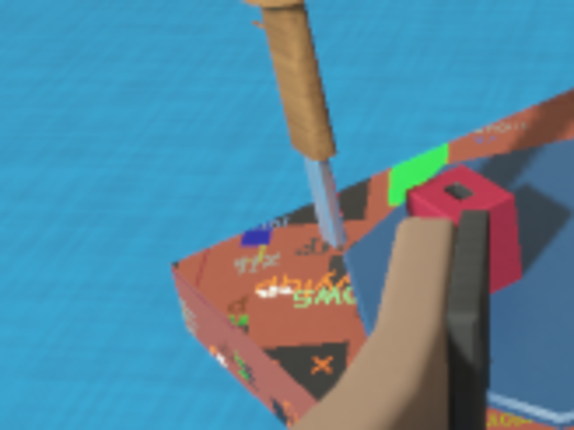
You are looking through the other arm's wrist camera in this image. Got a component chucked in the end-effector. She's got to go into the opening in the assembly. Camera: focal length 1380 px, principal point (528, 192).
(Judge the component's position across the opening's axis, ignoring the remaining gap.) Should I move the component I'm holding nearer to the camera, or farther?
I should move it farther.
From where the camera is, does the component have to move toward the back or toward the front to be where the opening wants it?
back
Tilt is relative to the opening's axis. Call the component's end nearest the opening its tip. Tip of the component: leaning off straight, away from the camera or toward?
Toward
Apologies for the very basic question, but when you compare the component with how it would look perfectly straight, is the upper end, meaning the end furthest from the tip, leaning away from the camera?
Yes
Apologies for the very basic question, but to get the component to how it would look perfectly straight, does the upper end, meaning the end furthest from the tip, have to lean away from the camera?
No
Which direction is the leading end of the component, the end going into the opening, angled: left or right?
right
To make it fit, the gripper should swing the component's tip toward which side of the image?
Left
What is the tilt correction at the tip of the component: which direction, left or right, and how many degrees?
Left, 2°
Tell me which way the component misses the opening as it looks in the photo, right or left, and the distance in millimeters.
Left, 16.4 millimeters
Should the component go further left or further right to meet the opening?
right
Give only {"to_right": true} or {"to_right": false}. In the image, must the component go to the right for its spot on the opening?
{"to_right": true}
